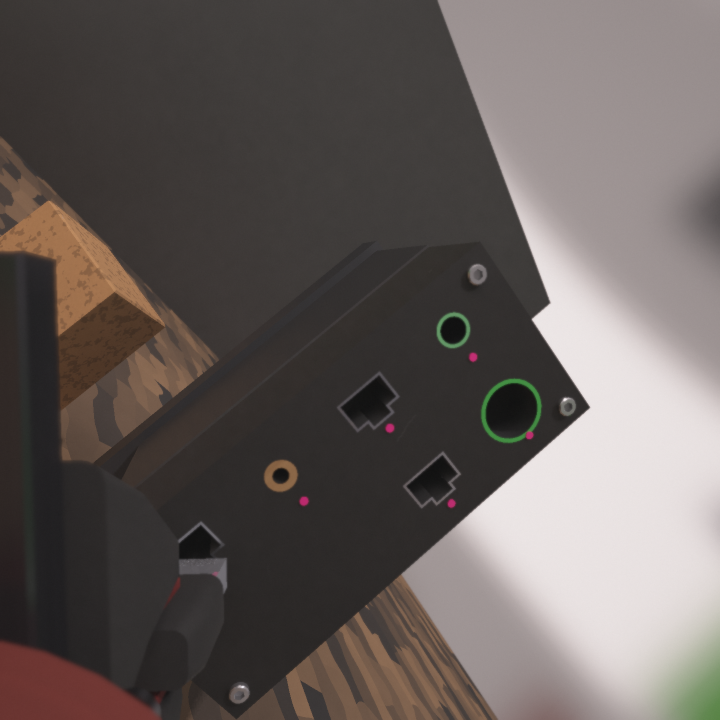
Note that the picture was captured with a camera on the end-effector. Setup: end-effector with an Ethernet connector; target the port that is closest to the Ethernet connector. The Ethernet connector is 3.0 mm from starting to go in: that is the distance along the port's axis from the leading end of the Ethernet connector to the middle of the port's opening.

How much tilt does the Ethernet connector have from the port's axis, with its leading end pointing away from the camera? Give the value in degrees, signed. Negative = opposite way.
7
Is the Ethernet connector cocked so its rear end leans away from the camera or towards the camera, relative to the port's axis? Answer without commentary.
Towards
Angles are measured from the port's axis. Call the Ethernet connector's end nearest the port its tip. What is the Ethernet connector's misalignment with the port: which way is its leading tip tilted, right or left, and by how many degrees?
Right, 12 degrees
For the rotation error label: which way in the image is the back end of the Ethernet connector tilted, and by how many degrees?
Left, 12°
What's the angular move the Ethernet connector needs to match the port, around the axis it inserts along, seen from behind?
39 degrees counterclockwise
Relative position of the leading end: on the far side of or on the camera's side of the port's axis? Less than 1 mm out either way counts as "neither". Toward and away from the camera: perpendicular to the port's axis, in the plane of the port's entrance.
Far side
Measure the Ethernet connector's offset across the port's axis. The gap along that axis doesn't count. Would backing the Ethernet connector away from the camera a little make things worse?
Yes
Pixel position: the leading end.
[200, 573]
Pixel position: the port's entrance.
[190, 552]
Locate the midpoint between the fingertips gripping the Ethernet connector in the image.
[168, 619]
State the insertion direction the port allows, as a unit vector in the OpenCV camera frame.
[-0.23, -0.16, 0.96]
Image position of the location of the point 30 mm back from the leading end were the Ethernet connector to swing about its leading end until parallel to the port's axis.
[191, 667]
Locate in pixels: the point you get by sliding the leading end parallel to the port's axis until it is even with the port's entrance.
[201, 566]
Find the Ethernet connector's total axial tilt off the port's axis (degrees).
14°
